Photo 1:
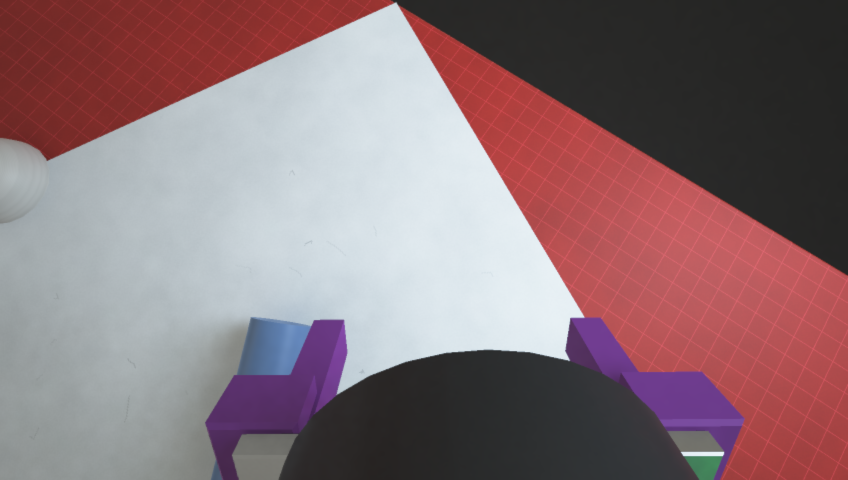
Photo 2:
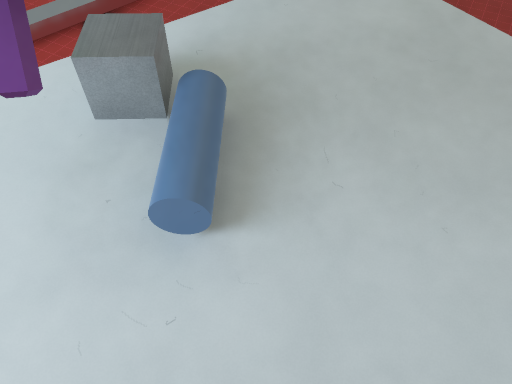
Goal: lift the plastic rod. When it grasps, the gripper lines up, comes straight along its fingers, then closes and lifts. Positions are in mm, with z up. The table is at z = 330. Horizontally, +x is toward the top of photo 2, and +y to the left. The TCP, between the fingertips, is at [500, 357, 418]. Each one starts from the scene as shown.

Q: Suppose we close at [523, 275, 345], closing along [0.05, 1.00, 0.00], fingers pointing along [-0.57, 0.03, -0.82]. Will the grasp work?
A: Yes

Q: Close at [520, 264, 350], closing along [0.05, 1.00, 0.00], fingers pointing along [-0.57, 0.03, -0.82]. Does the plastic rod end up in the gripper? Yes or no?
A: Yes
